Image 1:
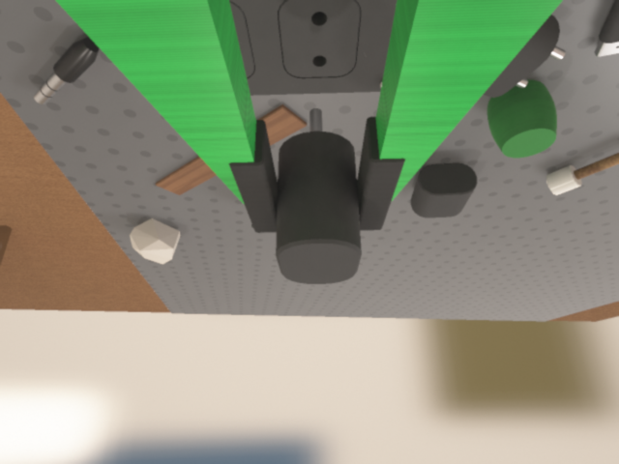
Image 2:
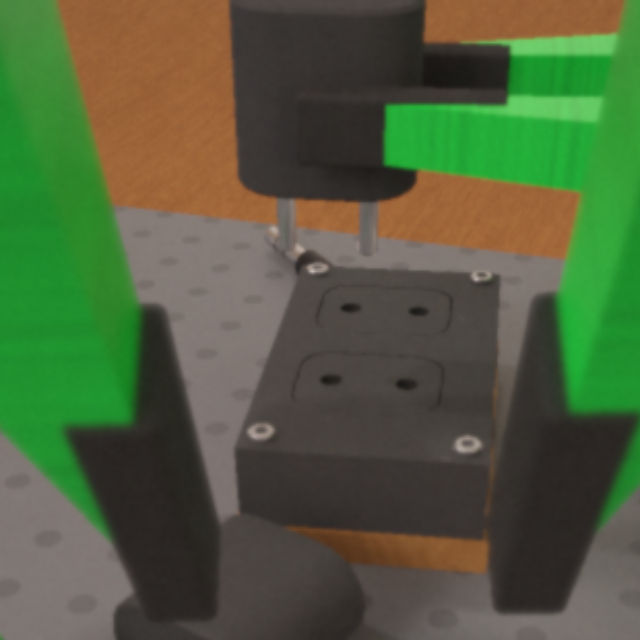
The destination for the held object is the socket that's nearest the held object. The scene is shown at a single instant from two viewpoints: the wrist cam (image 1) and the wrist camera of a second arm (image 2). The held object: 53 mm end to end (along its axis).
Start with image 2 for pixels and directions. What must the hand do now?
Move the held object 10.0 mm right and 3.2 mm toward the camera. Then push it straight in.
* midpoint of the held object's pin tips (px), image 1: [316, 129]
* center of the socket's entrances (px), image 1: [319, 41]
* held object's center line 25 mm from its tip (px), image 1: [317, 187]
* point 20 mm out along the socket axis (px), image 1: [320, 81]
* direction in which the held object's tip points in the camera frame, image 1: [-0.01, -0.91, 0.41]
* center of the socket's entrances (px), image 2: [368, 382]
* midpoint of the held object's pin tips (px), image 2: [327, 250]
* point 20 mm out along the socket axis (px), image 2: [369, 307]
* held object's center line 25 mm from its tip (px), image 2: [327, 139]
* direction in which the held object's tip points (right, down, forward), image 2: [0.00, 0.75, 0.66]
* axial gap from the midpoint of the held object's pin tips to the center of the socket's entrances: 32.6 mm
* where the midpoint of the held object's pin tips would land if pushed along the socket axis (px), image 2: [328, 375]
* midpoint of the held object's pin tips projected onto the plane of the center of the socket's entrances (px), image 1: [314, 63]
